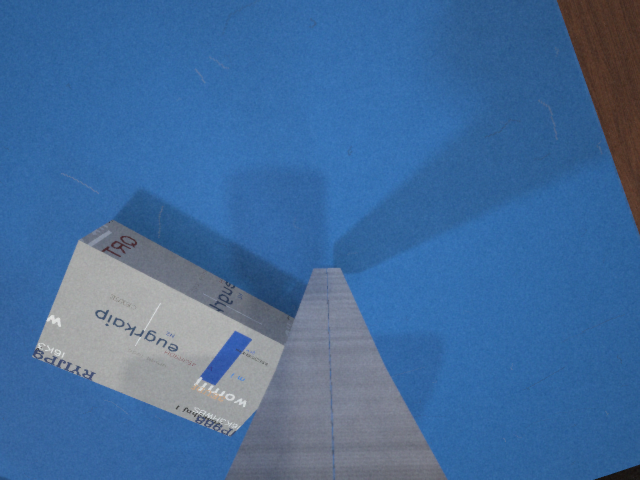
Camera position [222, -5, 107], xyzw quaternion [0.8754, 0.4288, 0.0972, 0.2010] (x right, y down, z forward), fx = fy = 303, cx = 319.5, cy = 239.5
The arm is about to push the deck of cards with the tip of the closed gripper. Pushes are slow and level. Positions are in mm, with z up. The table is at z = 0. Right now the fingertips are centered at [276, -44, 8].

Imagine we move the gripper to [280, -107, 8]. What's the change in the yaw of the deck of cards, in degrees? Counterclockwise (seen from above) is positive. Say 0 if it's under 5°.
-33

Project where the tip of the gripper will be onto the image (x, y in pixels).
[220, 359]
